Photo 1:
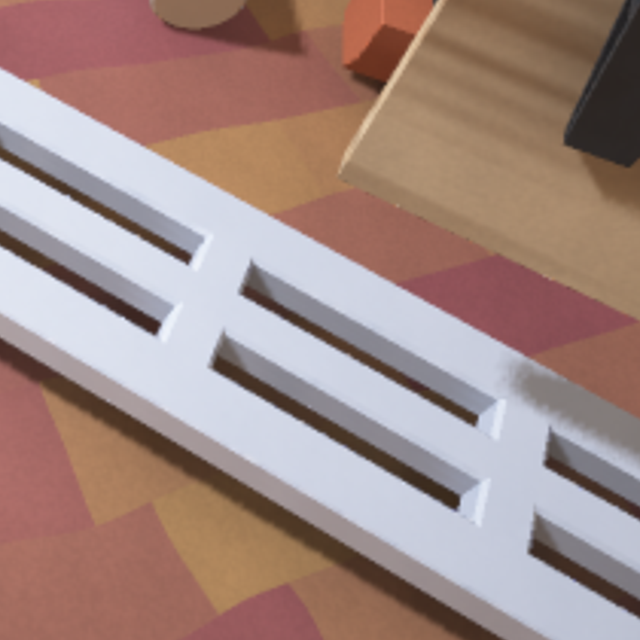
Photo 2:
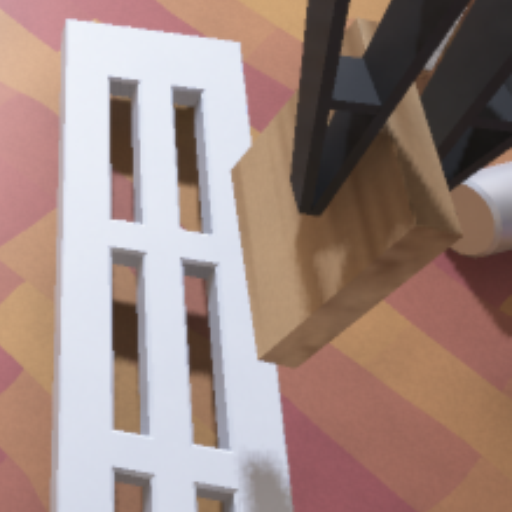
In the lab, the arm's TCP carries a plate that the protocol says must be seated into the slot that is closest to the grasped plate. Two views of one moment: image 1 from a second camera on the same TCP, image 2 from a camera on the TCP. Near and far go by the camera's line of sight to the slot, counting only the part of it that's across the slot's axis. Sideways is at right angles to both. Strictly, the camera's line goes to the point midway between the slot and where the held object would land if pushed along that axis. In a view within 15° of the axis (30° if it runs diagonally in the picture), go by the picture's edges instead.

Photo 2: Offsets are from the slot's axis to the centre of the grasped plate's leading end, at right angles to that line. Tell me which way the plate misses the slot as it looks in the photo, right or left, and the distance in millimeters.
Left, 3 millimeters

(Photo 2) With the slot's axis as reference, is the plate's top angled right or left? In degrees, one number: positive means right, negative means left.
2

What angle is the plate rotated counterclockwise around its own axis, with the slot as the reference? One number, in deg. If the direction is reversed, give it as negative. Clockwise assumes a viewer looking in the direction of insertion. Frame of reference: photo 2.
0

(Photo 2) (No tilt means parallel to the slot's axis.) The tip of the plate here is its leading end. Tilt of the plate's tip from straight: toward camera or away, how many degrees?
Toward, 7°

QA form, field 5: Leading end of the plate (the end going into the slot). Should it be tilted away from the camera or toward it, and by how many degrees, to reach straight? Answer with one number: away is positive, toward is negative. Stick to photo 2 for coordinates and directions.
7°
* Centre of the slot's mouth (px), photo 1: (370, 345)
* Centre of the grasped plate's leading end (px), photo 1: (487, 233)
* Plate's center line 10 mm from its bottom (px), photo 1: (532, 174)
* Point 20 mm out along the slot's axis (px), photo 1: (450, 266)
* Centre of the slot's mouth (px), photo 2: (206, 349)
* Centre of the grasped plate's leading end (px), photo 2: (260, 263)
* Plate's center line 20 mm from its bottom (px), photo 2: (335, 187)
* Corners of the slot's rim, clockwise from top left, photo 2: (184, 261), (216, 266), (231, 449), (195, 443)
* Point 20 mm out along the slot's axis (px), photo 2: (252, 300)
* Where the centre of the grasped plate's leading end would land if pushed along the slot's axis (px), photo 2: (189, 343)
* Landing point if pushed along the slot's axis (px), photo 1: (360, 358)

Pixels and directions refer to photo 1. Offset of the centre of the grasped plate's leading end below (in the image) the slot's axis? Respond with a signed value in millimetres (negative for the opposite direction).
0
